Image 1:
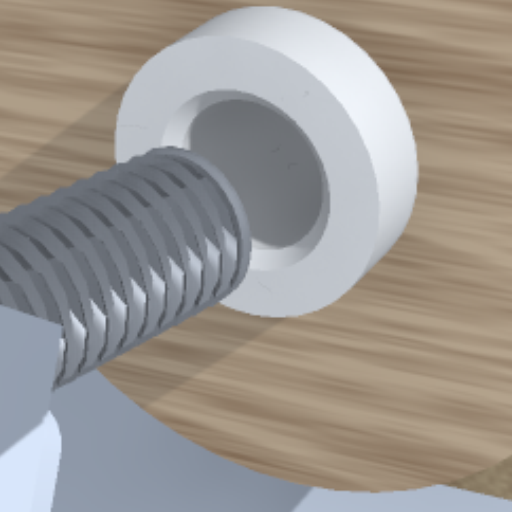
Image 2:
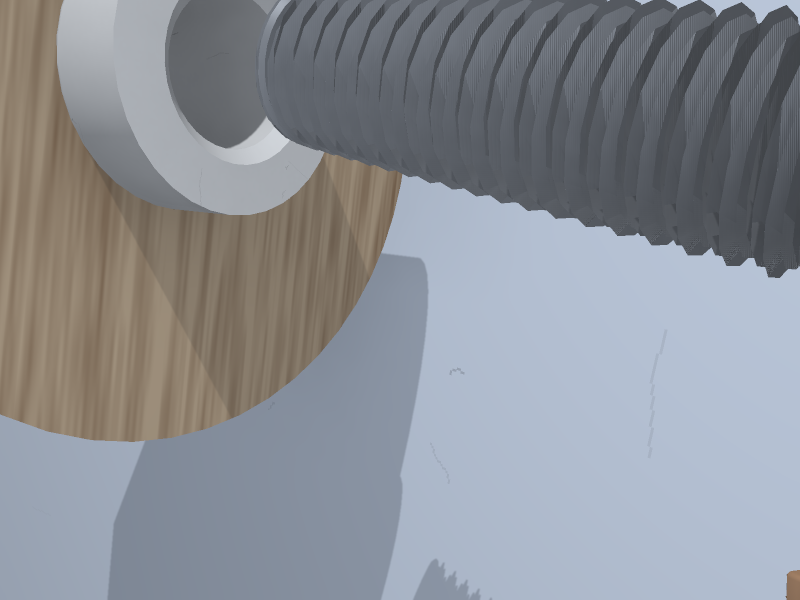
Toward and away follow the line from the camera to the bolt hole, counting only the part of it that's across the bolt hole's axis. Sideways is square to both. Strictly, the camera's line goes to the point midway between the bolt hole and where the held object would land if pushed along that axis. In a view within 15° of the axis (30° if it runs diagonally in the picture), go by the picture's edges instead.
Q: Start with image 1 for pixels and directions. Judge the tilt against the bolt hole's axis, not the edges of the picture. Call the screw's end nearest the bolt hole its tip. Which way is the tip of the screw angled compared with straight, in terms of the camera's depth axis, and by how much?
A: Toward the camera, 5.4°

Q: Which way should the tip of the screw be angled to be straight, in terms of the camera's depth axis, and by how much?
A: Away from the camera, 5.4°

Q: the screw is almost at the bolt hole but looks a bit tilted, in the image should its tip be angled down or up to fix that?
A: its tip should be angled up.

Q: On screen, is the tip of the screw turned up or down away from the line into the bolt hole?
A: down
